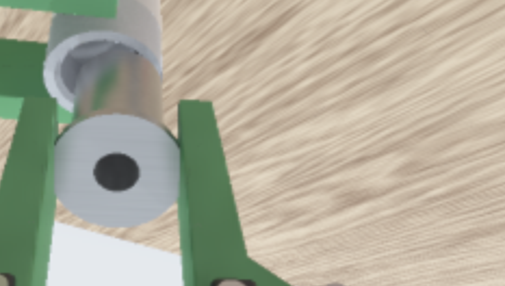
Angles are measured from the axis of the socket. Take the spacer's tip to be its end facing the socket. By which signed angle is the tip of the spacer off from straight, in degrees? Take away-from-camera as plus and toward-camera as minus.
+11°
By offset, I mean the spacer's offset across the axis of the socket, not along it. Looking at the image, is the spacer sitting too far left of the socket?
No
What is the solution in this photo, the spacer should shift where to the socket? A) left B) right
A
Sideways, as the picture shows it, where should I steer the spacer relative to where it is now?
Further left
